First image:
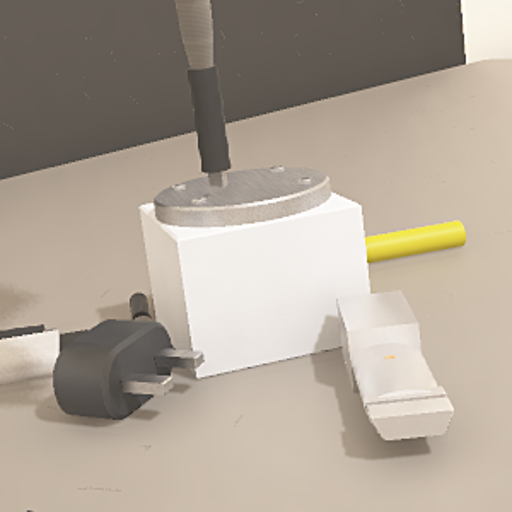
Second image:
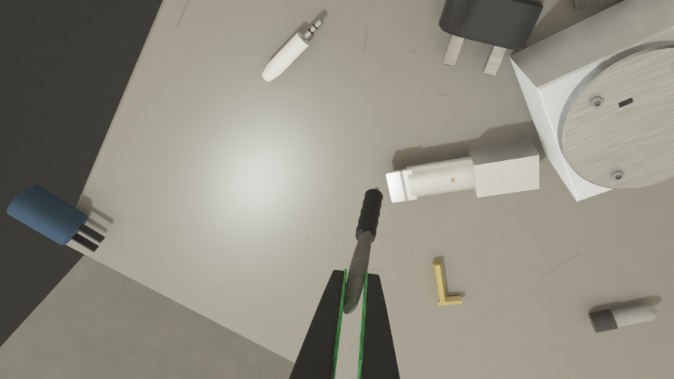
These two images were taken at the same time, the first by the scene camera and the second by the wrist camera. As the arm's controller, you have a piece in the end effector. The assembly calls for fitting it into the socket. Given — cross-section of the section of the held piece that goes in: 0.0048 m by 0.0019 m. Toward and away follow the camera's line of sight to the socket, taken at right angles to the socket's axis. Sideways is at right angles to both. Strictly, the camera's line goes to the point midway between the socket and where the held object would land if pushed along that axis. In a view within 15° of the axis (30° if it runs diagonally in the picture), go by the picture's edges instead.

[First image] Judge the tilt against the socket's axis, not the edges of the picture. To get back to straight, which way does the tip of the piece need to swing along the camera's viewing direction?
Toward the camera
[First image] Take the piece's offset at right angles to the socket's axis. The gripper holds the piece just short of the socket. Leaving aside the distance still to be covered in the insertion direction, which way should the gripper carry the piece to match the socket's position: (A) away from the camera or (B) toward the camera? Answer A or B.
A
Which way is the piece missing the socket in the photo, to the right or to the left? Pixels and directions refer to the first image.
It's missing it to the right.
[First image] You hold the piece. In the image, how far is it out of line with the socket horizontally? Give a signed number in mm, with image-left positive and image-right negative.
-4 mm
